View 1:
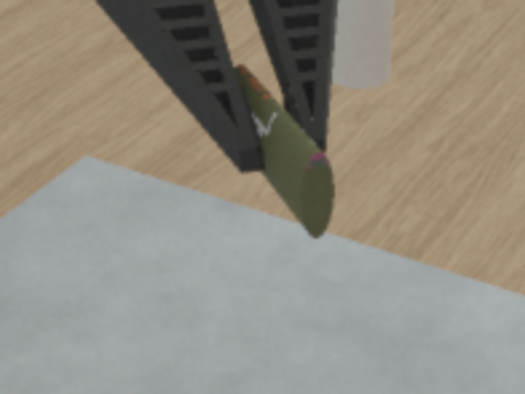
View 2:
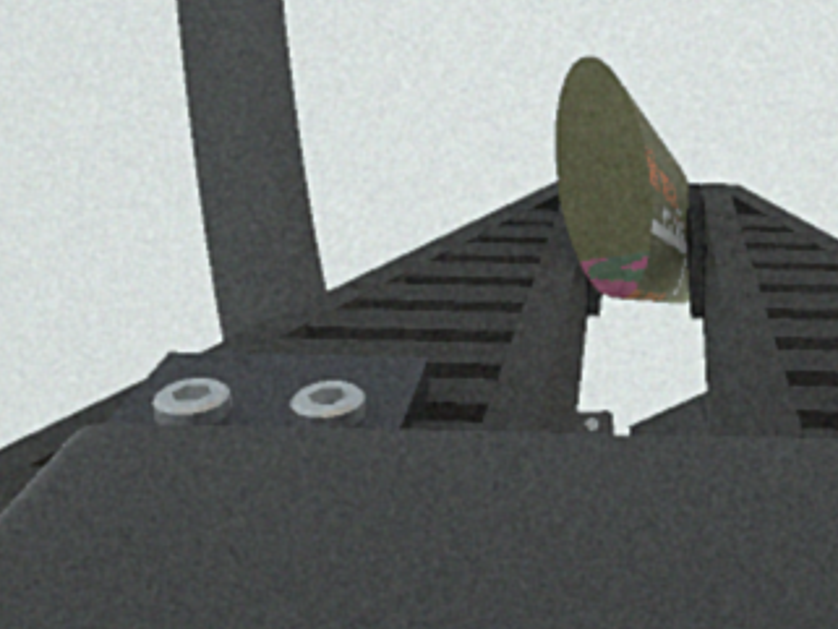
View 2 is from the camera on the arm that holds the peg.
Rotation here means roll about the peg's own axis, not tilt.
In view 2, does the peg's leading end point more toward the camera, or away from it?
Away

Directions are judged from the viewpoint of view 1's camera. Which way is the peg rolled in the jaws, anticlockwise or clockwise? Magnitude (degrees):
10° clockwise
